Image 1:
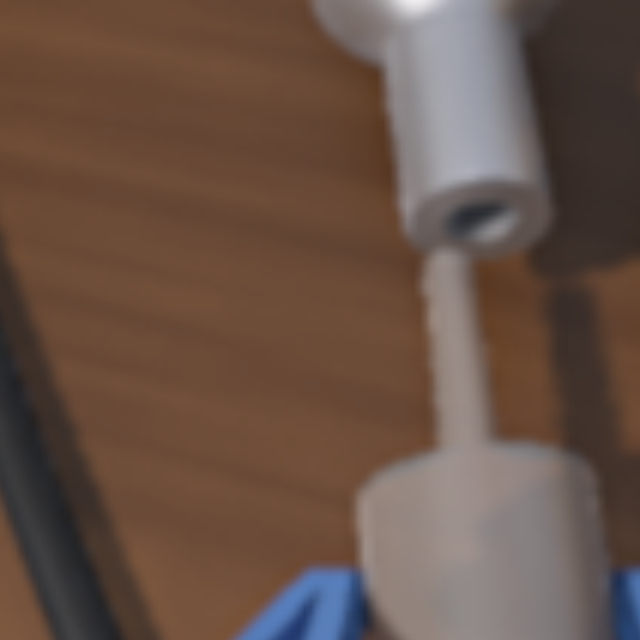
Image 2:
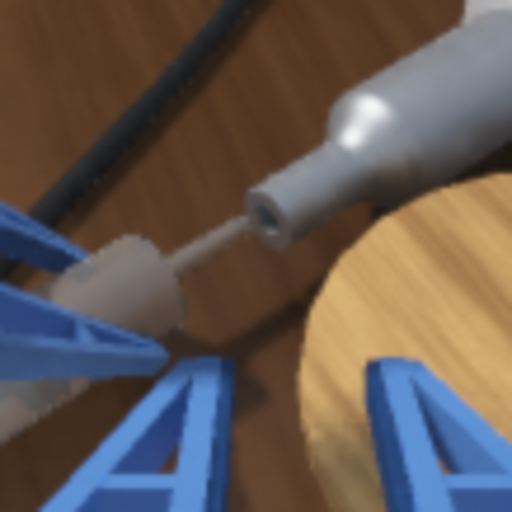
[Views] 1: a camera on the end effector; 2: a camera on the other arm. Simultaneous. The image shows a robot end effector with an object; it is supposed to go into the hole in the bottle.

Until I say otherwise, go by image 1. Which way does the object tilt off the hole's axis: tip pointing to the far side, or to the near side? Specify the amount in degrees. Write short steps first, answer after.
Tip at (447, 262)
30 mm back along its center line: (485, 573)
If it were straight, that would be at (491, 571)
The difference has a component of 0.7 px to the far side
At about 3.82 px/mm, that's 0.7 / 3.82 = 0.2 mm
Its back end leans asin(0.2 / 30) = 0° that way
Answer: 0 deg

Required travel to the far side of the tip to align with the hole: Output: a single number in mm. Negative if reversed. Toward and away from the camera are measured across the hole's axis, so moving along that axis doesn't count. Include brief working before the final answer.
Image 1: tip at (447, 262), hole at (479, 222)
Image 2: tip at (245, 224), hole at (267, 220)
Let g be the gap along the axis, d the offset away from image 1's camera, and s the offset to the right in image 1
s ≈ -3.5 mm
In image 1 it looks 3.2 mm out along the axis: 0.84 g + 0.55 d + 0.01 s = 3.2
In image 2 it looks -1.6 mm across the axis (down is positive): 0.62 d + 0.78 s = -1.6
Solving: g = 2.7 mm, d = 1.8 mm
Answer: -1.8

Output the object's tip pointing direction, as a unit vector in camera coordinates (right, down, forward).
[-0.11, -0.90, 0.42]

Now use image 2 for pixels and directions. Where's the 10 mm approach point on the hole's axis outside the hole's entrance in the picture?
(228, 244)

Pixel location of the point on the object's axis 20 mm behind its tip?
(165, 273)

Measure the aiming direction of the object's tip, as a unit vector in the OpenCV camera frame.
[0.75, -0.47, 0.48]

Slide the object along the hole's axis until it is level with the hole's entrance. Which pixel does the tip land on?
(255, 218)

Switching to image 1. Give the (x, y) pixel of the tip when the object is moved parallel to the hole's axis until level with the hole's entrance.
(443, 238)

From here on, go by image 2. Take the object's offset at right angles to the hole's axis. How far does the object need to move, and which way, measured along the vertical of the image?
1.6 mm toward the bottom

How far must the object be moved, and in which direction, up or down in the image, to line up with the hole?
1.6 mm down
